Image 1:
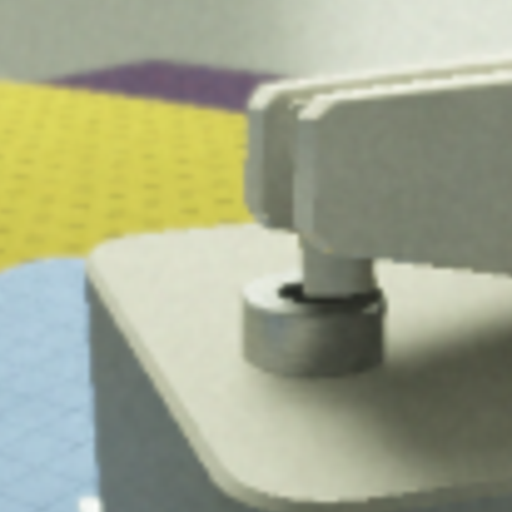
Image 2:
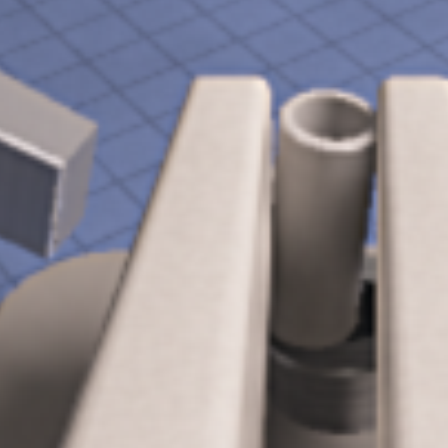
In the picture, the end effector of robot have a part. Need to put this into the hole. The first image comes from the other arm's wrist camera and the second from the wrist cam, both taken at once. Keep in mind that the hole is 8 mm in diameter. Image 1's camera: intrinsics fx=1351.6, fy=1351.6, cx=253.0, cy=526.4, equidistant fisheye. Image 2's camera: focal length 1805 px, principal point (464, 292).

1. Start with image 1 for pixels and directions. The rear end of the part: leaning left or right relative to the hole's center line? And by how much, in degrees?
5 deg left
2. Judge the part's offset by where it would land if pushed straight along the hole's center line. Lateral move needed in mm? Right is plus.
-2.7 mm
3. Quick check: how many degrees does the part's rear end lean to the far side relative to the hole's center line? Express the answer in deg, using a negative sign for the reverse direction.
11
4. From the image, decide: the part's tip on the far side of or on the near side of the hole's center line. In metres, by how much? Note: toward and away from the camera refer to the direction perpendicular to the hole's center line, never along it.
0.0021 m to the near side
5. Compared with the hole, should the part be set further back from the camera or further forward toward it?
Further back
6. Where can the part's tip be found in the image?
(340, 290)
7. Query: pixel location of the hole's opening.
(313, 291)
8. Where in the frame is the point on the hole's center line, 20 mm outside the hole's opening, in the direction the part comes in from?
(315, 102)
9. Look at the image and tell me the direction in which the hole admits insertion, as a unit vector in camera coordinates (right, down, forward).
[0.01, 0.88, 0.48]
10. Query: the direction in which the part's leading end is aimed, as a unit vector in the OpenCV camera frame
[0.08, 0.95, 0.30]
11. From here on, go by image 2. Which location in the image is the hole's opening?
(347, 309)
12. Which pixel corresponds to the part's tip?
(309, 316)
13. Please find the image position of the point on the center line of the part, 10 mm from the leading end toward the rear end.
(320, 218)
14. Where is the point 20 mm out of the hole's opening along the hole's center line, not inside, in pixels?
(319, 106)
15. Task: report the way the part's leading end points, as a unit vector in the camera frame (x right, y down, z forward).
[-0.14, 0.76, 0.63]
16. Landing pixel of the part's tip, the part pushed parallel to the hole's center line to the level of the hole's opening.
(310, 324)
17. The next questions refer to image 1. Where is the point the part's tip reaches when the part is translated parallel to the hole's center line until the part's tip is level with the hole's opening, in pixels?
(339, 298)
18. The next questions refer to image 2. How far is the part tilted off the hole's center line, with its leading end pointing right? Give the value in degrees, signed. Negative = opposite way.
-12
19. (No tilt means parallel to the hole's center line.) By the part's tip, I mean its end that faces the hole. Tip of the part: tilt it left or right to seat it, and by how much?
Right by 12°
